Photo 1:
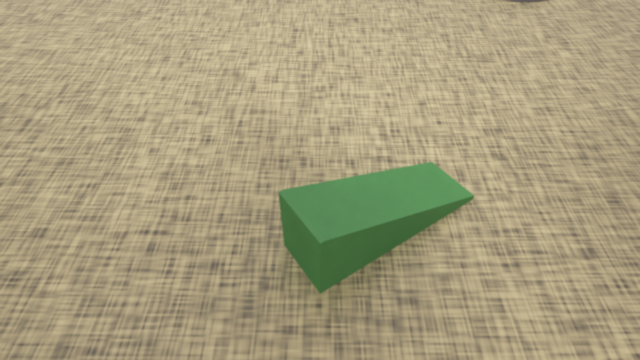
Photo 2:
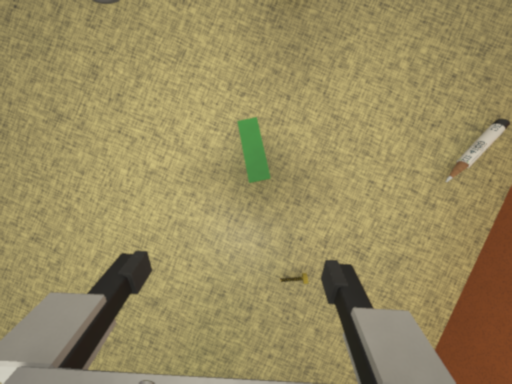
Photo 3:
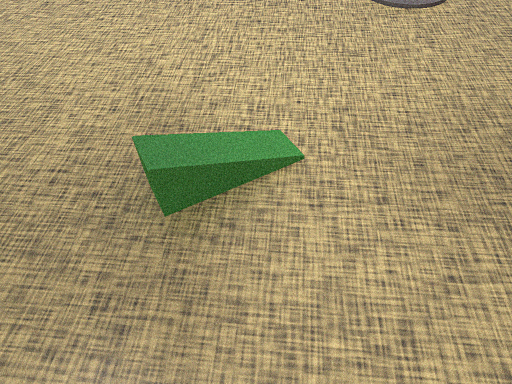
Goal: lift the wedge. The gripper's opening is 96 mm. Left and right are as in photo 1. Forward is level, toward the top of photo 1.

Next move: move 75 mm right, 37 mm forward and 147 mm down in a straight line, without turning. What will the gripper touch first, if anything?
Nothing
